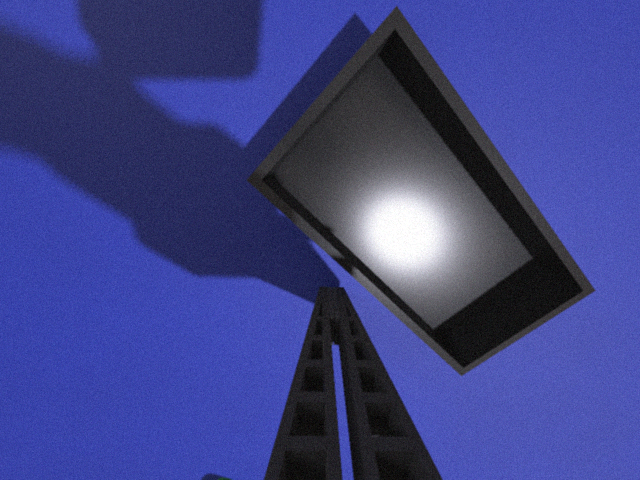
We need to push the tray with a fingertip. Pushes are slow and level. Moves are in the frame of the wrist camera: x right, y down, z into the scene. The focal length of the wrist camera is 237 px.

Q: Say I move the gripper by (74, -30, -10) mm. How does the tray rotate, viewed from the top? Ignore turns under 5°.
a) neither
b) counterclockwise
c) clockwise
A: b
